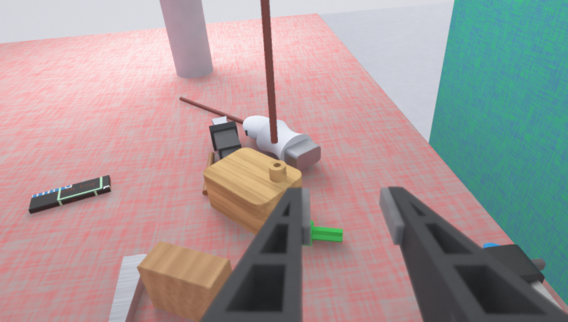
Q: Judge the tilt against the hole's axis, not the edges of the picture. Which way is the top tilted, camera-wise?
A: Toward the camera.
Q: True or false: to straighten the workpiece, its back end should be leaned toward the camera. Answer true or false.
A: false
